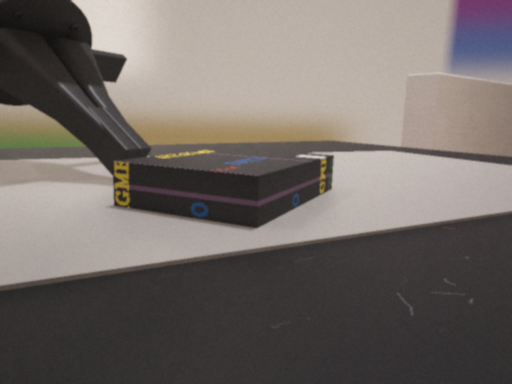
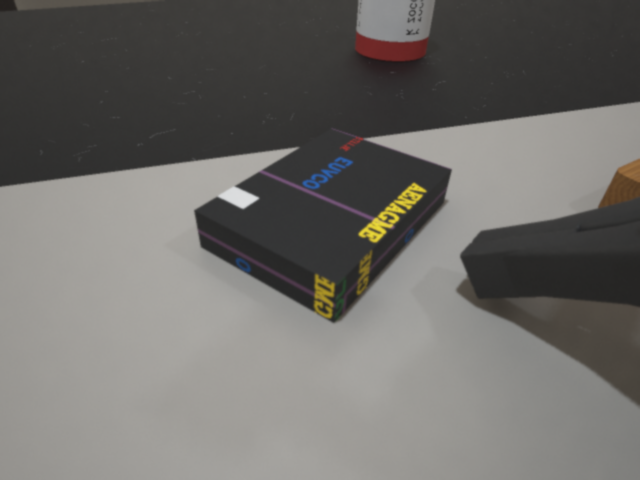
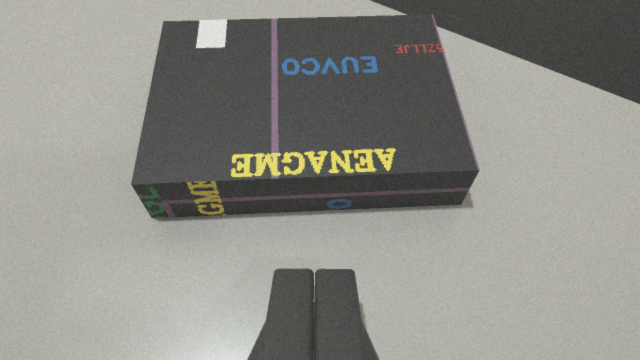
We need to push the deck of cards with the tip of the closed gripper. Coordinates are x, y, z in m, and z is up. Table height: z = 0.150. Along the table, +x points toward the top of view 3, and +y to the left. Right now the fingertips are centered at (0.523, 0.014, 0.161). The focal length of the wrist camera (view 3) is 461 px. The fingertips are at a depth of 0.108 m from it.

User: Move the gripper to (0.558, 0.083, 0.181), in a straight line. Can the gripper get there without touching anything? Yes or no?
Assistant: Yes
